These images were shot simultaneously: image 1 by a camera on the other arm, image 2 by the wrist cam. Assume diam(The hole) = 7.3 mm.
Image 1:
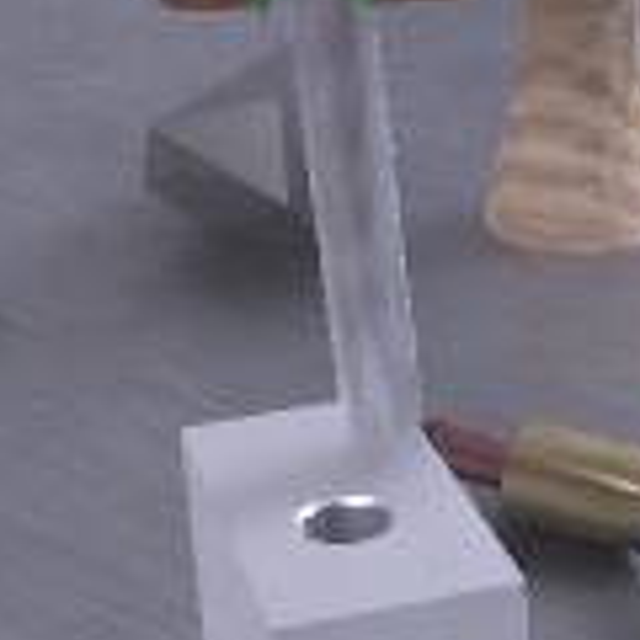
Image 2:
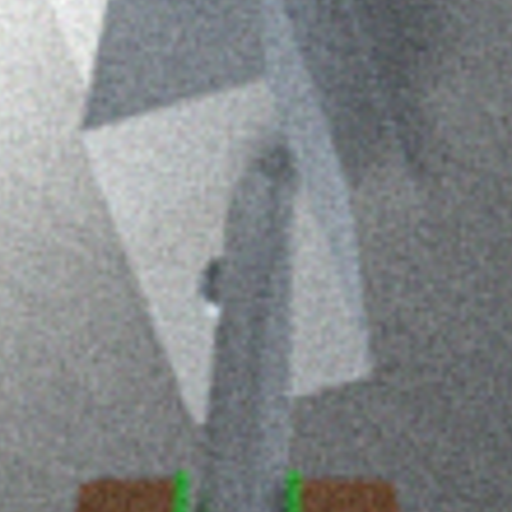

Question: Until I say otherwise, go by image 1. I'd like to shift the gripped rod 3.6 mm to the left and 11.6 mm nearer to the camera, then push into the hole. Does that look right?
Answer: Not yet. Swing the gripped rod's tail end 3° to the right, pivoting on its tip. Then make that move, and guide it straight in.
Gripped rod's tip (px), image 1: (383, 419)
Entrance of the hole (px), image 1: (345, 519)
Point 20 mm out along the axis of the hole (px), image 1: (328, 288)
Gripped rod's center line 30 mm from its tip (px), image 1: (338, 74)
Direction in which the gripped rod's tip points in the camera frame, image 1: [0.12, 0.87, 0.48]
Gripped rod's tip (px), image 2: (262, 202)
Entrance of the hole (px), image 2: (236, 287)
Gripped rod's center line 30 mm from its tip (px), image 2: (247, 423)
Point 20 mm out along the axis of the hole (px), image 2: (236, 429)
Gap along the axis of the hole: 3.1 mm
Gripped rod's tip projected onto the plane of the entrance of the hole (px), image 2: (261, 185)
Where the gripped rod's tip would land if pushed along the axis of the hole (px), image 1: (385, 451)
